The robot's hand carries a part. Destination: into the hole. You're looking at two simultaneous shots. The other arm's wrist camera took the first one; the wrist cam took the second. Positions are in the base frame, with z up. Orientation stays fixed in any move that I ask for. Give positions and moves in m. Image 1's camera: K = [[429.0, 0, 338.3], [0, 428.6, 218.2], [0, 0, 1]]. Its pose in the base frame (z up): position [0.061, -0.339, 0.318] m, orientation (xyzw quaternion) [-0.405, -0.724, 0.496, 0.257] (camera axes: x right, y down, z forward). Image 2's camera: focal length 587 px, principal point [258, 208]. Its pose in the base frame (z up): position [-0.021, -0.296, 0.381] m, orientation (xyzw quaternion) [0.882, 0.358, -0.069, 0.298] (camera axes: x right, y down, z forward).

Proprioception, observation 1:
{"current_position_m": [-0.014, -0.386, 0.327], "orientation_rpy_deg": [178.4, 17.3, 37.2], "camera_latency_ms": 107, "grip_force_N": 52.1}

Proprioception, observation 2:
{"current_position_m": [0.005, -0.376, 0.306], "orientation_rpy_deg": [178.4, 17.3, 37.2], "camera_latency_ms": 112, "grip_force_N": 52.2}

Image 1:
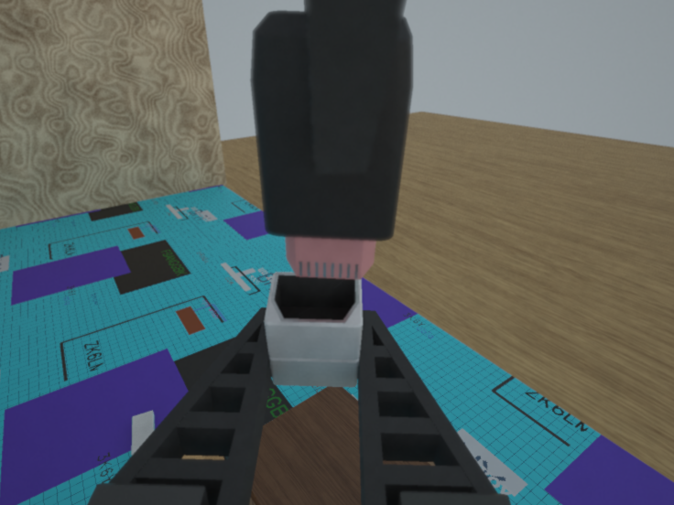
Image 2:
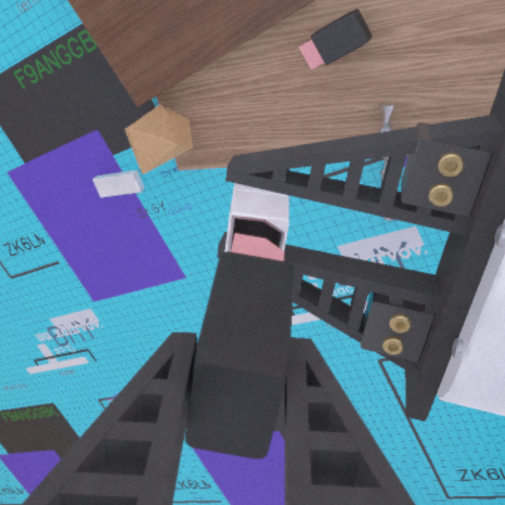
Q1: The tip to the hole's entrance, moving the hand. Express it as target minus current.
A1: [-0.001, -0.005, -0.011]
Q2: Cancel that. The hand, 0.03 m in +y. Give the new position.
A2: [0.005, -0.346, 0.306]
